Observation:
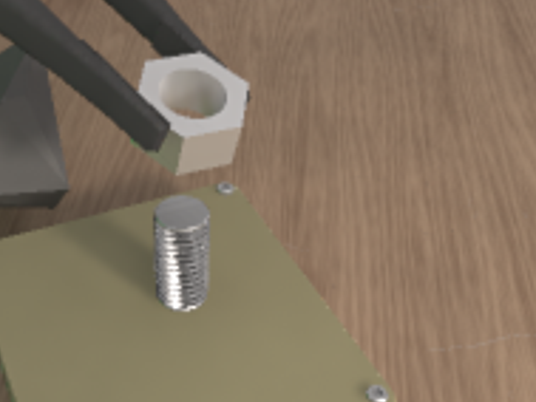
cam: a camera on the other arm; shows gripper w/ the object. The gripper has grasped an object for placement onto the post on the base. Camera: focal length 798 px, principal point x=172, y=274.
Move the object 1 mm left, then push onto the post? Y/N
No. Tilt the object's top 8° left and 13° away from the camera, pivoting on its lower end. Then make that move, and slide it straight on.
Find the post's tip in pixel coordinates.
x=181, y=212
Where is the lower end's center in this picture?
x=184, y=132
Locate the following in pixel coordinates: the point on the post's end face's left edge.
x=155, y=212
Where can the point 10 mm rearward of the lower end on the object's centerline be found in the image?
x=190, y=104
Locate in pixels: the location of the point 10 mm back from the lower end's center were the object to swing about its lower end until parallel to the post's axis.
x=184, y=98
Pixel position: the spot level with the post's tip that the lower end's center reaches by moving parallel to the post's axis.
x=184, y=212
